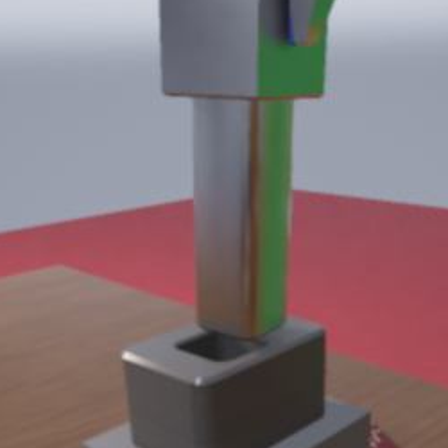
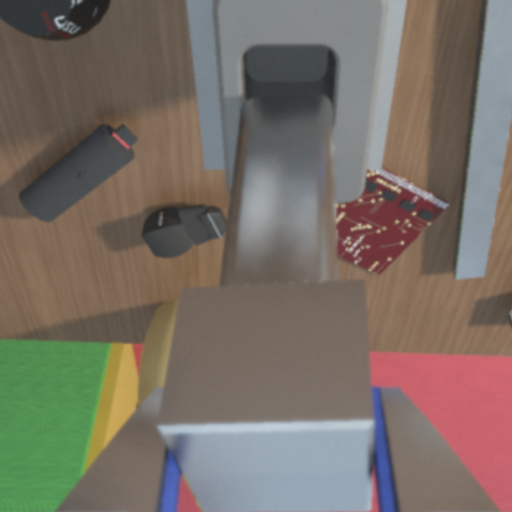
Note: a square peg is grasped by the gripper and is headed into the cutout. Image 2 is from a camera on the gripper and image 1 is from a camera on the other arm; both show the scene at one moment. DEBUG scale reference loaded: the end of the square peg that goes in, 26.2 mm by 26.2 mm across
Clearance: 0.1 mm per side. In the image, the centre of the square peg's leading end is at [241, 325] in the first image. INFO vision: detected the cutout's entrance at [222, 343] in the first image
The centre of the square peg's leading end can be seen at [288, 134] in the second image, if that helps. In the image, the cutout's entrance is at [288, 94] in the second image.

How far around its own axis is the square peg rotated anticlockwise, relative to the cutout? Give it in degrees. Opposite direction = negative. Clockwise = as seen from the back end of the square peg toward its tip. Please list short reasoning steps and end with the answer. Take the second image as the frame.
Across its tip, its midline runs from [249, 137] to [329, 131]
Matched to the cutout, that would run from [248, 133] to [329, 135]
So it's rolled about 6° anticlockwise
Answer: 6
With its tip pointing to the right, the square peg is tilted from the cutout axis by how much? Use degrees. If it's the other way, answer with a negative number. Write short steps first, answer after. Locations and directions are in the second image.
Tip at [288, 134]
50 mm back along its center line: [284, 253]
If it were straight, that would be at [291, 248]
The difference has a component of 7.1 px to the left
At about 4.06 px/mm, that's 7.1 / 4.06 = 1.7 mm
Its back end leans asin(1.7 / 50) = 2° that way, so its tip points to the right
Answer: 2
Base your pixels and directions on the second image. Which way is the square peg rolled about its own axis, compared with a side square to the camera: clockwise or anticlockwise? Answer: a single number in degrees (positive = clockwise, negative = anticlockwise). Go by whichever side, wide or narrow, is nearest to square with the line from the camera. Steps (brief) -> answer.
Across its tip, its midline runs from [249, 137] to [329, 131]
Square to the camera, that would run from [248, 132] to [329, 135]
So it's rolled about 7° anticlockwise
Answer: -7
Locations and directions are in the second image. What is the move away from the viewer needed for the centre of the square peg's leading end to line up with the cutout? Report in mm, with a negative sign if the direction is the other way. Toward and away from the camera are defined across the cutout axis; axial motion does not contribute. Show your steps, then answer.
The second image: tip at [288, 134], cutout at [288, 94]
The first image: tip at [241, 325], cutout at [222, 343]
Let g be the gap along the axis, d the offset away from the second image's camera, and s the offset to the right in the second image
s ≈ 0.0 mm
In the second image it looks 11.0 mm out along the axis: 0.48 g + 0.88 d = 11.0
In the first image it looks 6.0 mm out along the axis: 0.94 g + 0.25 d + 0.25 s = 6.0
Solving: g = 3.6 mm, d = 10.5 mm
Answer: -10.5
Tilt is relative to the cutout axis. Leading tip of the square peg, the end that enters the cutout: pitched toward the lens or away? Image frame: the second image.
Toward the lens
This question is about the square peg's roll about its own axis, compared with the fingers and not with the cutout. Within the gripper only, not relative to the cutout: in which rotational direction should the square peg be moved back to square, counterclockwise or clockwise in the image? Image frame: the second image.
Clockwise
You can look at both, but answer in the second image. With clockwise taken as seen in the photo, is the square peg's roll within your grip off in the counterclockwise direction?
Yes
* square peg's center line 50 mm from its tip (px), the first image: [243, 183]
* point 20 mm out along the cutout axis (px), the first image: [219, 289]
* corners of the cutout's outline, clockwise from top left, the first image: [170, 345], [222, 326], [274, 341], [222, 363]
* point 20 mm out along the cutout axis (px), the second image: [289, 133]
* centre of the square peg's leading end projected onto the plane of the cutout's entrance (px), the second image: [288, 127]
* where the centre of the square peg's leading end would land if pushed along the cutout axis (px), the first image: [241, 335]
